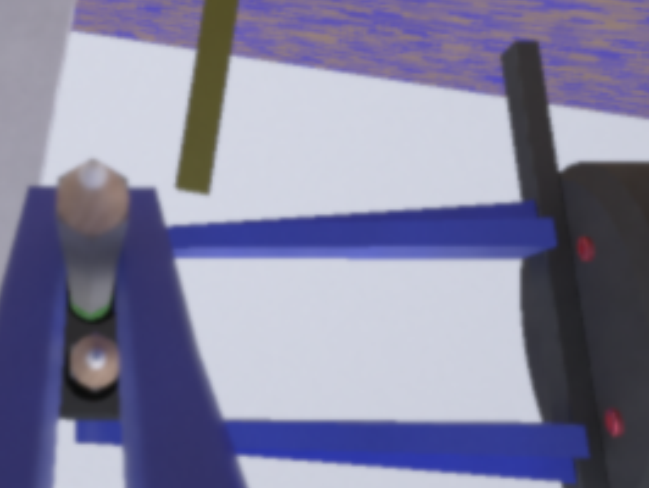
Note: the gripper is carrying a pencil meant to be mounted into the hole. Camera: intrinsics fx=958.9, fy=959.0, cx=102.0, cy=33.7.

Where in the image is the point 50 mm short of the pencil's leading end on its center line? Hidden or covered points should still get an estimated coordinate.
(91, 269)

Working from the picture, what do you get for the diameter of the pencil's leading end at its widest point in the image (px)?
29 px

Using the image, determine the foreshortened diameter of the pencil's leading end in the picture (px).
28 px

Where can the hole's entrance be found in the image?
(93, 293)

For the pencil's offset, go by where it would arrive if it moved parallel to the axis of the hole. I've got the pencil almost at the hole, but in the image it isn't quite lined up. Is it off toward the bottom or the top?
bottom

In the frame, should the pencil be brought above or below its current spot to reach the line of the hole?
Above

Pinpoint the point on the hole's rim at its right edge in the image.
(123, 293)

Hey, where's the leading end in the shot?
(90, 298)

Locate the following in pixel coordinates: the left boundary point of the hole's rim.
(64, 293)

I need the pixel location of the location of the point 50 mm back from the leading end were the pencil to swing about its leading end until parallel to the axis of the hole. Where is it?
(91, 269)

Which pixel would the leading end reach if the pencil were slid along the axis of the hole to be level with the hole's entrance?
(90, 304)

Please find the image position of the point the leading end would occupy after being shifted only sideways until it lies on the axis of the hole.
(94, 286)

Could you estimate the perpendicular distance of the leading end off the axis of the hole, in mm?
2.4 mm
